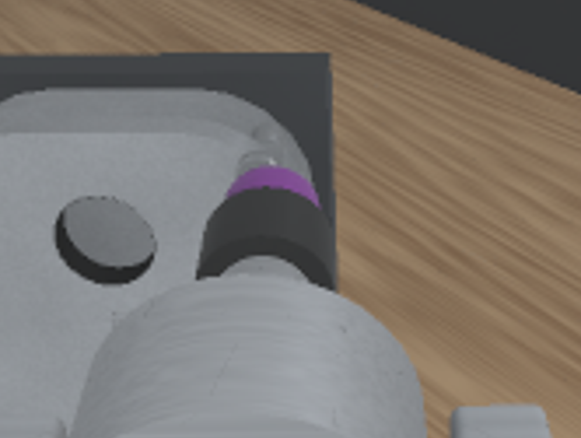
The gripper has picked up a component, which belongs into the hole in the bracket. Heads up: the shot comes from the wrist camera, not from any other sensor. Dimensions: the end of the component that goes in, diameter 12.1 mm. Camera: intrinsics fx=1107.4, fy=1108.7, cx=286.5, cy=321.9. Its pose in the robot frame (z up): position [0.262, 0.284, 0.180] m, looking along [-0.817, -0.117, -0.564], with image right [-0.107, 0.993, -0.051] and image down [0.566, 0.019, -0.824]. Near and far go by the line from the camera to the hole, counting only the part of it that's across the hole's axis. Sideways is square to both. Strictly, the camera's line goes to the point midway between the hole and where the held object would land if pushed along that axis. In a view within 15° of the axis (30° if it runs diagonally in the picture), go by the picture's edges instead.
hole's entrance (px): x=104, y=242
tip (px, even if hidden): x=271, y=207
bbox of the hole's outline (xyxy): [55, 198, 153, 283]
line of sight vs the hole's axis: 34°
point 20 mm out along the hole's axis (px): x=65, y=324
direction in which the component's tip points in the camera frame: [0.03, -0.56, 0.83]
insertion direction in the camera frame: [0.11, -0.57, 0.82]
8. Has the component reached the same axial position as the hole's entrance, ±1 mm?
no
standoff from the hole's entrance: 0.61 cm
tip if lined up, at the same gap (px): x=93, y=265
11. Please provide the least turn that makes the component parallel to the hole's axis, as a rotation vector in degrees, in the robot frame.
[0, 0, -4]
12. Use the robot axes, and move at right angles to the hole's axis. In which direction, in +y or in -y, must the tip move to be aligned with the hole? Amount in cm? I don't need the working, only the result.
-y, 2.45 cm
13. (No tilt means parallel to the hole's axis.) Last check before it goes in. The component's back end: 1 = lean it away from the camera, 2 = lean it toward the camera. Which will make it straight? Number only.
1
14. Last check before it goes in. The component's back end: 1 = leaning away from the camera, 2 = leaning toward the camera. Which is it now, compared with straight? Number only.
2
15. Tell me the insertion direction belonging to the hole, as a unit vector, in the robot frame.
[-1.00, 0.00, 0.00]
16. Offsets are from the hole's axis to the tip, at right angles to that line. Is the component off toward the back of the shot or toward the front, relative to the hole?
Toward the front
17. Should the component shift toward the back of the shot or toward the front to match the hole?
Toward the back
